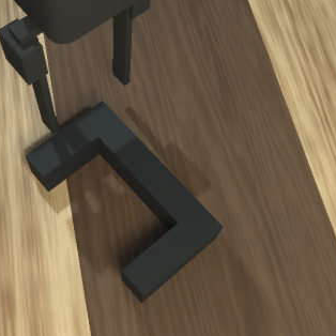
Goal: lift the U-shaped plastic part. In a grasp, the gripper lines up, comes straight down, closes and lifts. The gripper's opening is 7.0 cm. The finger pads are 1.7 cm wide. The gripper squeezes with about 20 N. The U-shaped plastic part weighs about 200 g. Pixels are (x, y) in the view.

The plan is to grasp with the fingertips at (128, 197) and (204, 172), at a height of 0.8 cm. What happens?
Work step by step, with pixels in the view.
Way in: clear.
The fingers overlap it by 2.6 cm from their tips.
Width at the pads: 3.2 cm
Once gripped, the pads press on it head-on.
Weight: about 200 g
Center of mass: (131, 189), 2.0 cm horizontally from the middle of where it's gripped
The pads can hold that.
Answer: It's held firmly, and lifts cleanly.
